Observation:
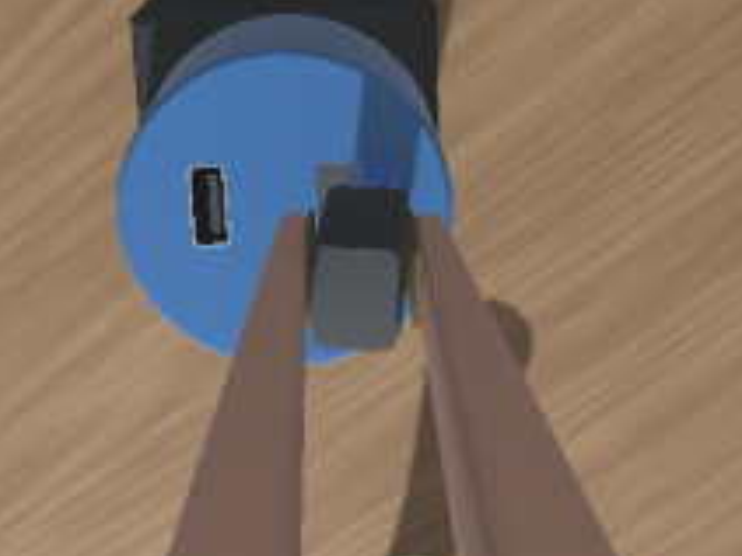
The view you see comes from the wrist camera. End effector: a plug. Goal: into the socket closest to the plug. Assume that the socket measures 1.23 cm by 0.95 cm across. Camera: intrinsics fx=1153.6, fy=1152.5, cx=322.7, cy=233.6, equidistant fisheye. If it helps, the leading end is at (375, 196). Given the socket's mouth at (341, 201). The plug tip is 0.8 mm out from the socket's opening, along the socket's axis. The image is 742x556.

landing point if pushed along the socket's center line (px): (375, 195)
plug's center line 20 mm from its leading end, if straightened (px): (381, 243)
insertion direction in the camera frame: [0.00, -0.36, 0.93]
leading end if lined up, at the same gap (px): (341, 203)
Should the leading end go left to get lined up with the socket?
yes
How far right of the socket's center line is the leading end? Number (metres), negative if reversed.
+0.0052
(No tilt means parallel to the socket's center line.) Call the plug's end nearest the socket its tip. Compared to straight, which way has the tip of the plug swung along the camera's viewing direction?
Toward the camera
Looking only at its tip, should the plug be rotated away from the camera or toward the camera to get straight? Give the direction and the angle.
Away from the camera, 2.7°
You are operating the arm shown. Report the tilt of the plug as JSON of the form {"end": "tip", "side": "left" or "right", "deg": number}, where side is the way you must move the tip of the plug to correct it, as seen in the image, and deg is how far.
{"end": "tip", "side": "left", "deg": 6.8}
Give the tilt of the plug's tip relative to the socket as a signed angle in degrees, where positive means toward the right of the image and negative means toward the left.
+6.8°
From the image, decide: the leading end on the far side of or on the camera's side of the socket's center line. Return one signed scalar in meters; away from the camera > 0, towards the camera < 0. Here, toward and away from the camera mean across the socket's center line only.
-0.0006
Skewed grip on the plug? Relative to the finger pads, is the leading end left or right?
right
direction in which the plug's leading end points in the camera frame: [0.11, -0.41, 0.91]
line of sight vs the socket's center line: 19.3 degrees
